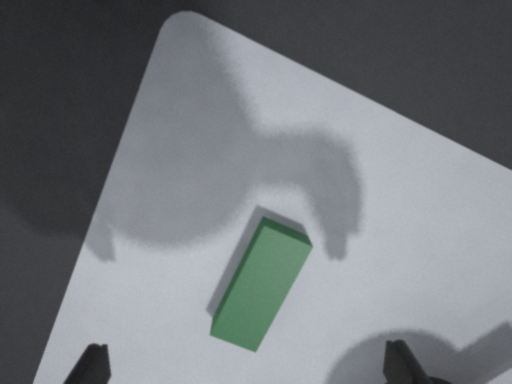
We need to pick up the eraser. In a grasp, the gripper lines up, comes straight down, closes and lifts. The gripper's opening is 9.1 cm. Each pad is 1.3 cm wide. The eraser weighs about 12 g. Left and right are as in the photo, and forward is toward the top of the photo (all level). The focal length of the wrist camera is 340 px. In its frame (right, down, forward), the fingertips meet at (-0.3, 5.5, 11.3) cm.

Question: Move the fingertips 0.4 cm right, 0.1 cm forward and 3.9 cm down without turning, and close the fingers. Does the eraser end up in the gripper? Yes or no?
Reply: Yes

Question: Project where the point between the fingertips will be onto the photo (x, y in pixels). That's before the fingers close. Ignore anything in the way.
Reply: (256, 291)

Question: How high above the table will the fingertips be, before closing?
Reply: 0.7 cm

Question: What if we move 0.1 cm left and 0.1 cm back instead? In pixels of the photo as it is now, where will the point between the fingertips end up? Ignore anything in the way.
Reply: (246, 360)
